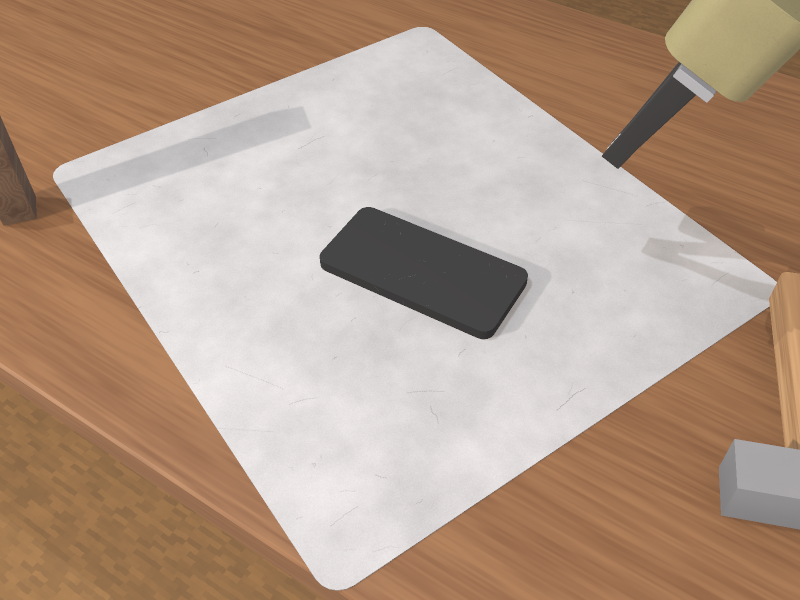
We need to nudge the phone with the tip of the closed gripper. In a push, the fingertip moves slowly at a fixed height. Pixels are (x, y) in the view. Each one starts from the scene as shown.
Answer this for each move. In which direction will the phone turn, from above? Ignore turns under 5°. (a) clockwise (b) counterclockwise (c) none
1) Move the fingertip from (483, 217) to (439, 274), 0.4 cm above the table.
a
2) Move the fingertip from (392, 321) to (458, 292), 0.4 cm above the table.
b
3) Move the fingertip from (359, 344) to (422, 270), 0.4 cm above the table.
c
